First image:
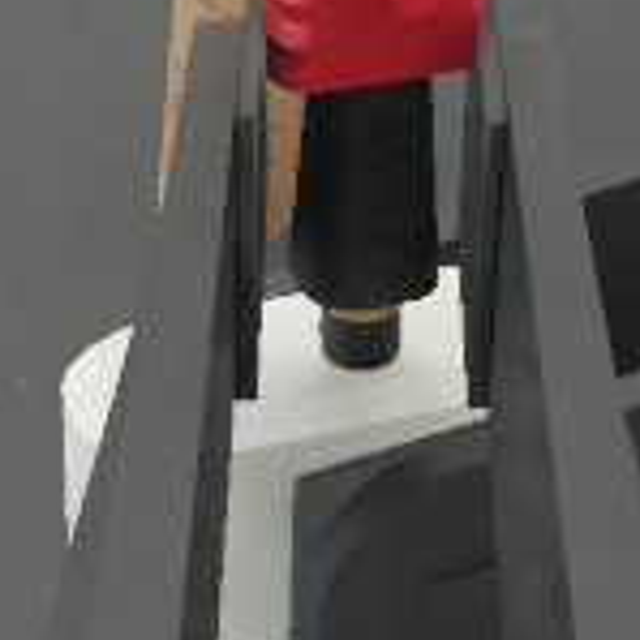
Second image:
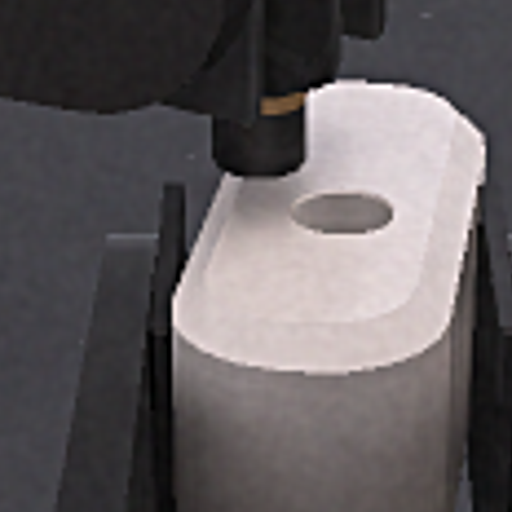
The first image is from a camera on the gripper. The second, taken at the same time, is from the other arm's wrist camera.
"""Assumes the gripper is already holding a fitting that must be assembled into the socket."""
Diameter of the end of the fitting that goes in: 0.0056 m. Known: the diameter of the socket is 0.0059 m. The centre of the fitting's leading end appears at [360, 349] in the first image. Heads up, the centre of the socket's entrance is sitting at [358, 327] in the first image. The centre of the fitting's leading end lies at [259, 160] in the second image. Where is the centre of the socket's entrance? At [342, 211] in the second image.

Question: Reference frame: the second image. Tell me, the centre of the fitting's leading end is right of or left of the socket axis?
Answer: left

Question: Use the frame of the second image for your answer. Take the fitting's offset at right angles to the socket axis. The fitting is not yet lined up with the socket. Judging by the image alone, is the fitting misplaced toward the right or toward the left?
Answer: Toward the left

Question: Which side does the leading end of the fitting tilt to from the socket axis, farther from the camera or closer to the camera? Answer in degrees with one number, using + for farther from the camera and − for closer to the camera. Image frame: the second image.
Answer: 1

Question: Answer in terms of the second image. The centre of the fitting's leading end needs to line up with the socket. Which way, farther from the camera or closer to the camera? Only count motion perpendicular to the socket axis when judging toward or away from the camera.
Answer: closer

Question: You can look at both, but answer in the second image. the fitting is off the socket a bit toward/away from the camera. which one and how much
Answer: away, 3 mm
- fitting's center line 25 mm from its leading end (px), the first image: [371, 26]
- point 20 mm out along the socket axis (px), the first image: [366, 83]
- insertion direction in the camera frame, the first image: [-0.03, 0.85, 0.53]
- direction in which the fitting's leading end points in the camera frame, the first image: [-0.03, 0.86, 0.51]
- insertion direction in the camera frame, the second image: [0.00, 0.87, 0.50]
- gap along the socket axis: 2 mm
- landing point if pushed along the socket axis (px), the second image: [259, 191]
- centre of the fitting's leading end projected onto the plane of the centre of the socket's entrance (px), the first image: [359, 373]

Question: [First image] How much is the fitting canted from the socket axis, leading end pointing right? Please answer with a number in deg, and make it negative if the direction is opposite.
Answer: 0
